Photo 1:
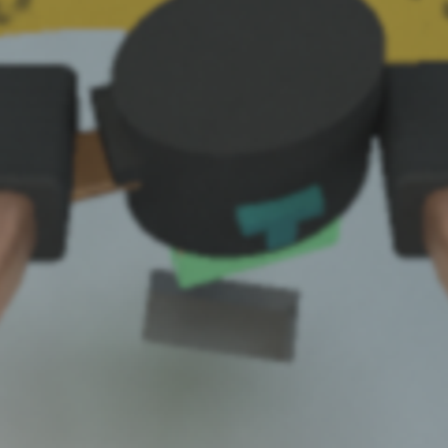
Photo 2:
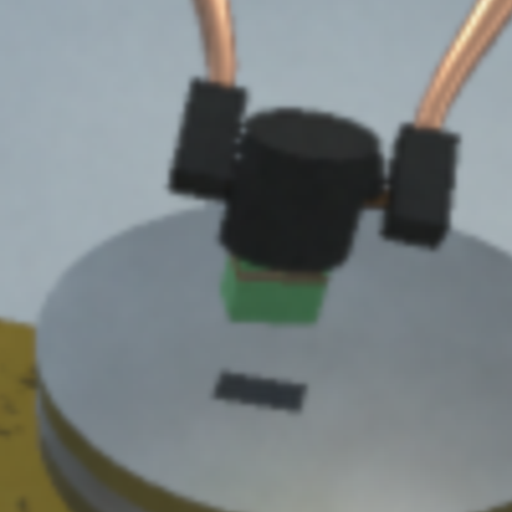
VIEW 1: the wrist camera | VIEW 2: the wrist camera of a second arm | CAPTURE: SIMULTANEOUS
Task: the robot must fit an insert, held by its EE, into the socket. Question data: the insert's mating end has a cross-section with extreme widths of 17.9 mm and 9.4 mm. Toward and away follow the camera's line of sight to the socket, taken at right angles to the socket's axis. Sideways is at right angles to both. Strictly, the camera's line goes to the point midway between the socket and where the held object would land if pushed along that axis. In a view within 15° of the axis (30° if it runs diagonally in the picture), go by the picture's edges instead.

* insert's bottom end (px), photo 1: [247, 231]
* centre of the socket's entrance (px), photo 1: [221, 315]
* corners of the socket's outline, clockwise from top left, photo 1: [151, 267], [300, 290], [293, 363], [140, 340]
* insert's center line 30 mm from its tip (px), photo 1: [248, 107]
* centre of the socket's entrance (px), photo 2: [259, 391]
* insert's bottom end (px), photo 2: [266, 310]
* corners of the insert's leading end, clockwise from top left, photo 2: [220, 294], [302, 298], [313, 326], [229, 321]
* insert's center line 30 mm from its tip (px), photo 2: [301, 178]
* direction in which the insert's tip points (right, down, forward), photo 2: [-0.16, 0.84, 0.51]
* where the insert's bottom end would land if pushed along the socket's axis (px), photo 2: [260, 398]
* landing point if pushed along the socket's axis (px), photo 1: [218, 298]
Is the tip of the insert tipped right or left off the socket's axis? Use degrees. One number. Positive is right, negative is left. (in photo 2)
-9.0
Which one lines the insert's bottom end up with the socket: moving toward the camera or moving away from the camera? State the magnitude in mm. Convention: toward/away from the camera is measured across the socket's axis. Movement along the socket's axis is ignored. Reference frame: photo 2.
away, 2.3 mm
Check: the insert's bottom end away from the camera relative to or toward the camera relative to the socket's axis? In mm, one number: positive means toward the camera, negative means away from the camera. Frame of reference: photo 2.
2.3
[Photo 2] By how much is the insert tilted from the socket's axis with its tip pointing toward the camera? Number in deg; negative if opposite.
-0.9
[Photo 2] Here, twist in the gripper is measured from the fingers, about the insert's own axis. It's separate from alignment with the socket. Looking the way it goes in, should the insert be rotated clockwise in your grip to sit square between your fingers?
Yes
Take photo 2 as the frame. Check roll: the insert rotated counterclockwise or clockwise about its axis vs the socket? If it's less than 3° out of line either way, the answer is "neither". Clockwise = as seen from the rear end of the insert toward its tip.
counterclockwise
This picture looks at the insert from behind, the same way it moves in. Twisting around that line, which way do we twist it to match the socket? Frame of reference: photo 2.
Clockwise.
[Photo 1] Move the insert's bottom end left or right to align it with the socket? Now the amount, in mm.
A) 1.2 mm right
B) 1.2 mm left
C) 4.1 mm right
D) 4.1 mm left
A
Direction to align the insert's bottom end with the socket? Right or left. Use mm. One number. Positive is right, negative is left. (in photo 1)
1.2
